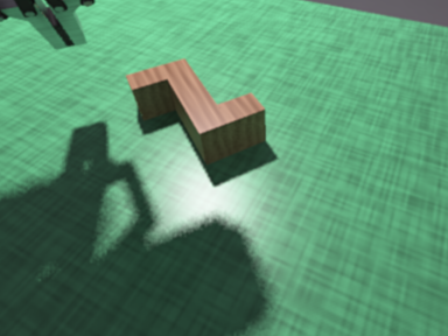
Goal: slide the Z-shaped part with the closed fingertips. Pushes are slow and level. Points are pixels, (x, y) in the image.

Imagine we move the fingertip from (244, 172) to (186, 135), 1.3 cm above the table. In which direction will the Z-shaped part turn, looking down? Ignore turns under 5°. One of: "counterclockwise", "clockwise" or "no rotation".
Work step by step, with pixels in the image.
In the image, it goes mostly left.
The center of mass is at (194, 107).
The push's line passes below the center of mass.
Pushing left, below the center of mass, turns it clockwise.
Answer: clockwise
